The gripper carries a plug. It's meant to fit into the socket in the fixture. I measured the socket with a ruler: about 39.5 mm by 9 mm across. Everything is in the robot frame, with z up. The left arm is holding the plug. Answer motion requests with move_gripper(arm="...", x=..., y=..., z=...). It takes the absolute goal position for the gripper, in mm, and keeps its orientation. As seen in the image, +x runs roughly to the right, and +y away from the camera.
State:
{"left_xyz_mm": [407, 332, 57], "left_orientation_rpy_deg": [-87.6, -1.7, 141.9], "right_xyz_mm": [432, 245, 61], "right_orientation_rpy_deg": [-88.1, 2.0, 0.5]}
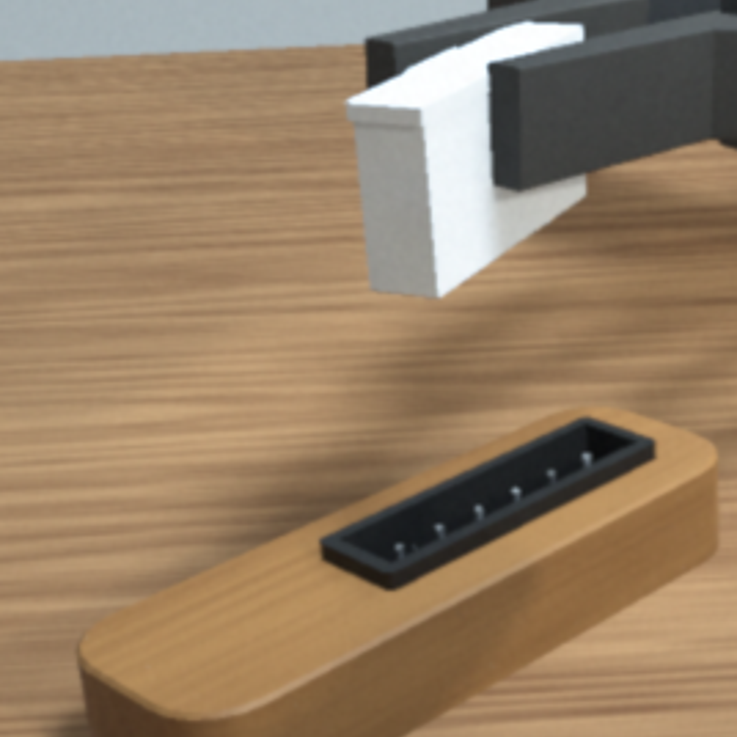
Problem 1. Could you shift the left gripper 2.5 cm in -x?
move_gripper(arm="left", x=382, y=332, z=57)
